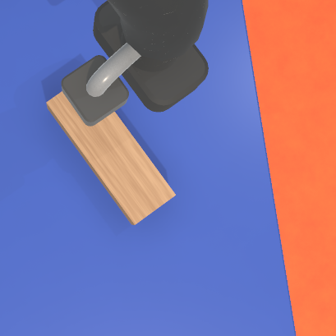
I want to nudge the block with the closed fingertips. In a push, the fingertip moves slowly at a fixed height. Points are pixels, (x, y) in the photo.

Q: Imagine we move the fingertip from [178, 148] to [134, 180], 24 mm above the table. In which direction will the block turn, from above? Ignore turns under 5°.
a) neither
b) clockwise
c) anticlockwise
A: b
